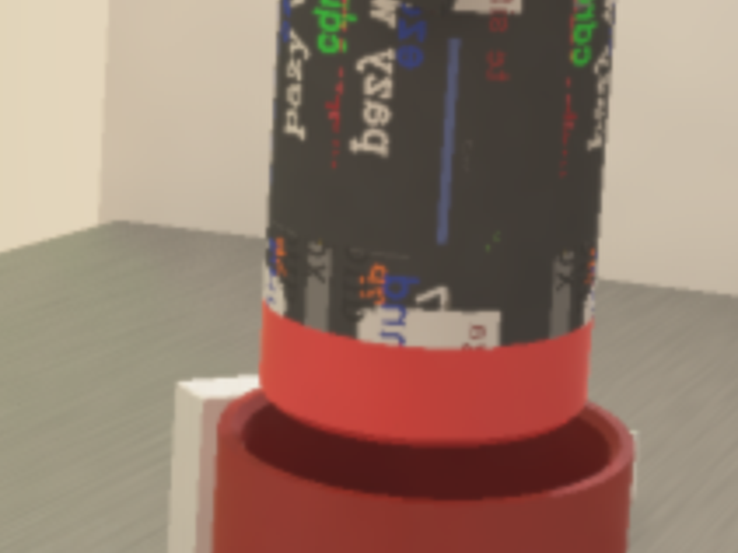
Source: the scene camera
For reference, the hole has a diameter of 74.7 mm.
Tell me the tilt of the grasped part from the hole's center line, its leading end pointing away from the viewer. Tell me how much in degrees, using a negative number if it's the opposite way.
0
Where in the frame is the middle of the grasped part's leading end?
(422, 395)
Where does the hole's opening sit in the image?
(427, 429)
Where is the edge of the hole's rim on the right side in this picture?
(611, 439)
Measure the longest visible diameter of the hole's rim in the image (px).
369 px
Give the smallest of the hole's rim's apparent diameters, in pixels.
122 px
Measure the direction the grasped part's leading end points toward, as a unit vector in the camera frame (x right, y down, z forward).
[-0.07, 0.99, 0.13]
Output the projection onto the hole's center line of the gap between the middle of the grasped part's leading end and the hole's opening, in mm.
7.2 mm
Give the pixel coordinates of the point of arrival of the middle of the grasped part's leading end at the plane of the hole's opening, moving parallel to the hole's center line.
(420, 429)
